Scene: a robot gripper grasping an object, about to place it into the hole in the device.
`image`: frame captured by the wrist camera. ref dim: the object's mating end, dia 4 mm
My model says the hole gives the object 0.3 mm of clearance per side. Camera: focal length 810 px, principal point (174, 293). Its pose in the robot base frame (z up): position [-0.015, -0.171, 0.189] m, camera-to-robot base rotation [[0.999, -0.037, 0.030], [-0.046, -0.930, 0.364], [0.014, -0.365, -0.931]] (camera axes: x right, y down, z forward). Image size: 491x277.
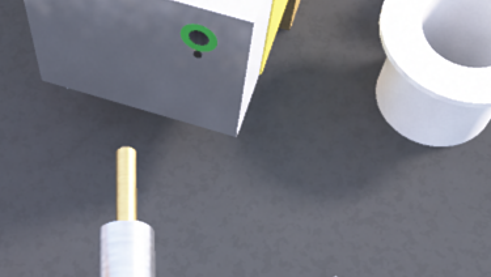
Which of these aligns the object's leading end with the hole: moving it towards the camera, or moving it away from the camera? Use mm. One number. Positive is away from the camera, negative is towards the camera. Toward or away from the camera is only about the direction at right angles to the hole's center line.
-1
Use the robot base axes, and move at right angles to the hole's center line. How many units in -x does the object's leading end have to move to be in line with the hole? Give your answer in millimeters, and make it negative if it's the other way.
-5
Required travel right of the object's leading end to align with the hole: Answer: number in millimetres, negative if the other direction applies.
+5
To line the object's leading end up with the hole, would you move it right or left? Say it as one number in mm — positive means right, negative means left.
+5
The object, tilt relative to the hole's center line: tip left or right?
Left
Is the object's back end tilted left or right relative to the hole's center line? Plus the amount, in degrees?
19 degrees right
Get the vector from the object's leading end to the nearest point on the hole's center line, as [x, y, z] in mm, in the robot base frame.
[4.9, -1.9, 0.2]
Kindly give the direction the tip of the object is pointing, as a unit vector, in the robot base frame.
[0.02, 1.00, 0.00]
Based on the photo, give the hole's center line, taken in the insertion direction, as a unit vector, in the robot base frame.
[0.36, 0.93, 0.00]
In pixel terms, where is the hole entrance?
(198, 37)
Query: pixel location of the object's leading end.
(126, 150)
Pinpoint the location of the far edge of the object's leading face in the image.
(124, 154)
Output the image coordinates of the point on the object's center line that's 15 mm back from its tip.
(126, 218)
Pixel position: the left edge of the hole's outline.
(188, 33)
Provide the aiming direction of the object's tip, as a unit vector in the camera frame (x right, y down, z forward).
[-0.02, -0.93, 0.36]
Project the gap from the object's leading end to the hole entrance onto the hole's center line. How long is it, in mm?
30 mm
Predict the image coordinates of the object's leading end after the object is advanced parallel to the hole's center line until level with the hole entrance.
(175, 32)
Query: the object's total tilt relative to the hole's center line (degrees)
20
